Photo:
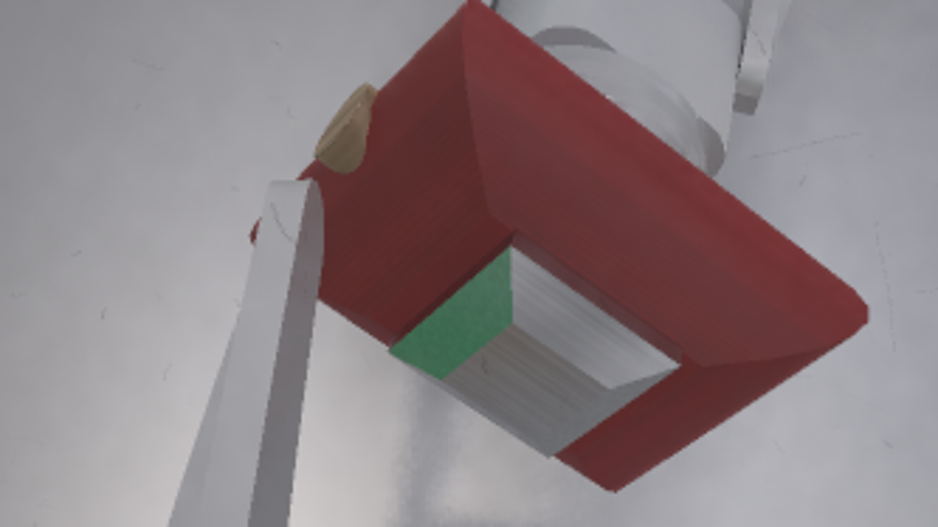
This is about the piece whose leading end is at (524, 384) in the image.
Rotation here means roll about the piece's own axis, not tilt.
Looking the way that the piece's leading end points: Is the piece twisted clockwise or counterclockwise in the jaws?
counterclockwise
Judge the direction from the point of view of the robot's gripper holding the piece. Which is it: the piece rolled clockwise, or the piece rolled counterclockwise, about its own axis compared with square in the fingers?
counterclockwise
